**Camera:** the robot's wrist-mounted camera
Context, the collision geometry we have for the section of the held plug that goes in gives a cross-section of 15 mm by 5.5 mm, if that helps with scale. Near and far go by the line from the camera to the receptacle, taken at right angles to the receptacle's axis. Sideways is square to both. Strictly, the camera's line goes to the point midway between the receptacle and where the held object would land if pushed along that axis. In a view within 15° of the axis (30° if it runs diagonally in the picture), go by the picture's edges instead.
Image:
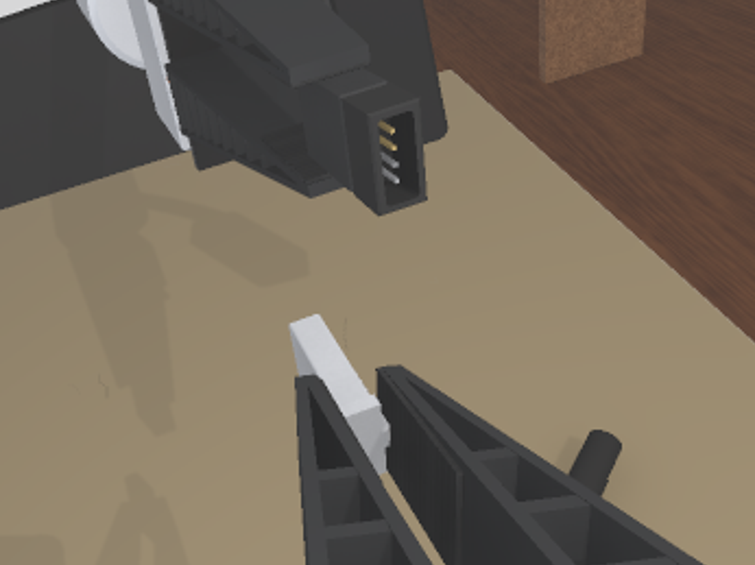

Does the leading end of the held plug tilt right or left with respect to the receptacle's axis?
right
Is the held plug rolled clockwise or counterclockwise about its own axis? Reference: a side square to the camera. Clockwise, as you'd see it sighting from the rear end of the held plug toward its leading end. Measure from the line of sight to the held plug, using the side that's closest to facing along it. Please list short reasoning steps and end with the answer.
Across its leading end, its midline runs from (293, 353) to (323, 342)
Square to the camera, that would run from (294, 355) to (322, 340)
So it's rolled about 13° clockwise
Answer: clockwise
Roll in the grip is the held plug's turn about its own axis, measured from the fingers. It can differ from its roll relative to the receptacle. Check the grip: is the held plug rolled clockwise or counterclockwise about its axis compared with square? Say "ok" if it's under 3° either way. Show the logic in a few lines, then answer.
Across its leading end, its midline runs from (293, 353) to (323, 342)
Square in the fingers, that would run from (293, 351) to (323, 344)
So it's rolled about 11° counterclockwise
Answer: counterclockwise
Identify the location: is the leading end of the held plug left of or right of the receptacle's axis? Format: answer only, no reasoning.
left
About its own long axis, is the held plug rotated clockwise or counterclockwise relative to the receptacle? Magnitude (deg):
counterclockwise, 2°
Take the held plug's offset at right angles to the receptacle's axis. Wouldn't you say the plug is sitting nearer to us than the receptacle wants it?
No
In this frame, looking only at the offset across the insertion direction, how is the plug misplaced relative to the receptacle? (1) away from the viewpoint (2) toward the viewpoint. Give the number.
1
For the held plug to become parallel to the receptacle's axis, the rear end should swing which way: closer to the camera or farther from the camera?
closer
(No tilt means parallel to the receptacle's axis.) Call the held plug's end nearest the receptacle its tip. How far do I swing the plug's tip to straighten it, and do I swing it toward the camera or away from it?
6°, away from the camera
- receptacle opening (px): (399, 160)
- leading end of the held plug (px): (308, 348)
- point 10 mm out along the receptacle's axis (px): (433, 183)
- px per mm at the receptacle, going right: 6.5
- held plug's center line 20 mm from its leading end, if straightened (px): (360, 425)
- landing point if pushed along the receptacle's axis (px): (301, 337)
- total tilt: 8°
